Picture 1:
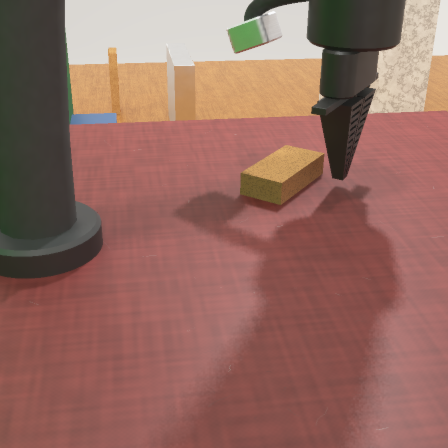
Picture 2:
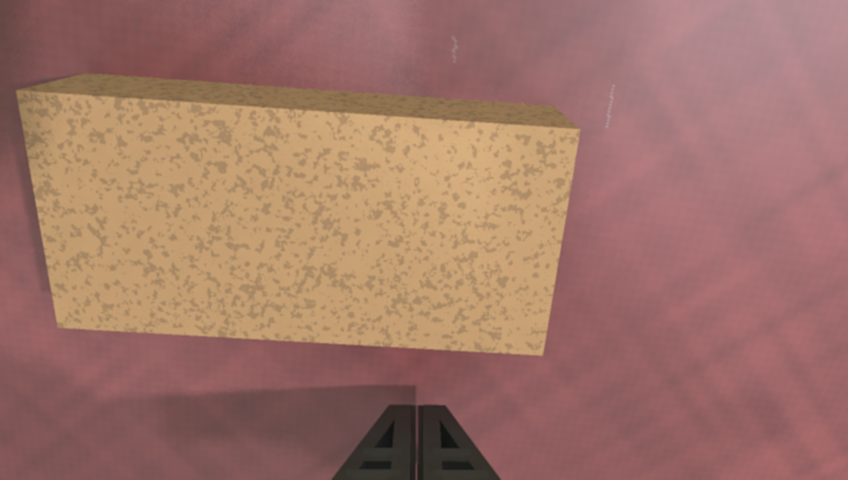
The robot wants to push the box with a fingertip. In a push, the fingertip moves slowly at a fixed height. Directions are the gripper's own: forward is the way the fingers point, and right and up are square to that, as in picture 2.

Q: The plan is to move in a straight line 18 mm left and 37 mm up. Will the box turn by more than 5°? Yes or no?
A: No
